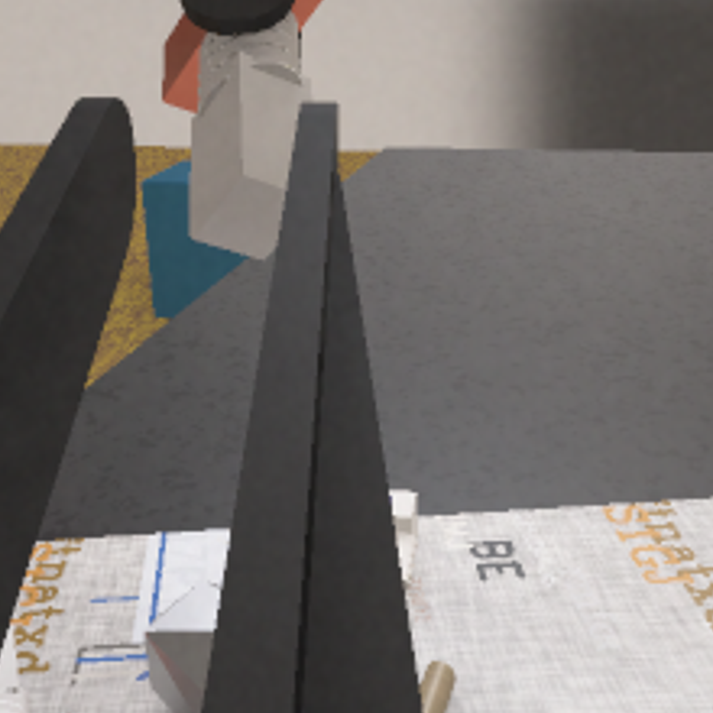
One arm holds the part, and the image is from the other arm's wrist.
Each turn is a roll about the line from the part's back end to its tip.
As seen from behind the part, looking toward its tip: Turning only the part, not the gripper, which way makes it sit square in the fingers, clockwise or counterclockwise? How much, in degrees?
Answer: 32 deg clockwise
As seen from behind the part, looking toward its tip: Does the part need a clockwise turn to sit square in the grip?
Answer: yes
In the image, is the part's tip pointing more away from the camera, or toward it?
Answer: toward
